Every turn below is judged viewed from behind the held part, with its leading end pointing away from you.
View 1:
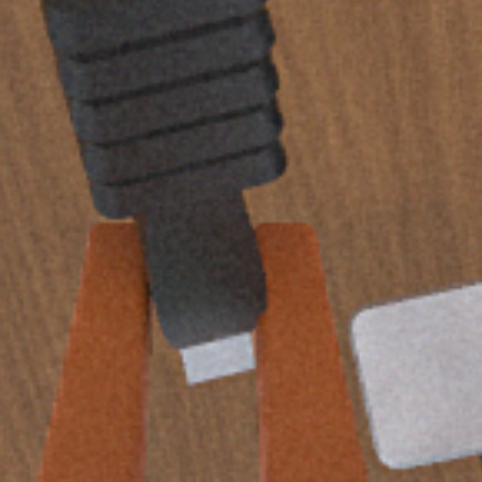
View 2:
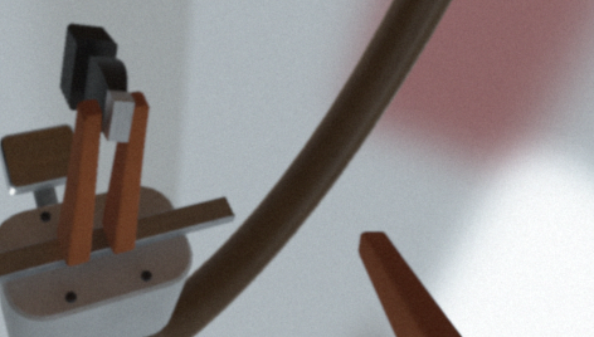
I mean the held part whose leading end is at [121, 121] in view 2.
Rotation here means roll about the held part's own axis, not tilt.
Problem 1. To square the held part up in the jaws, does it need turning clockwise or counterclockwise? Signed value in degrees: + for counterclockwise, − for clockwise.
-13

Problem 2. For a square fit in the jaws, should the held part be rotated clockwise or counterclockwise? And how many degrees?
13° clockwise
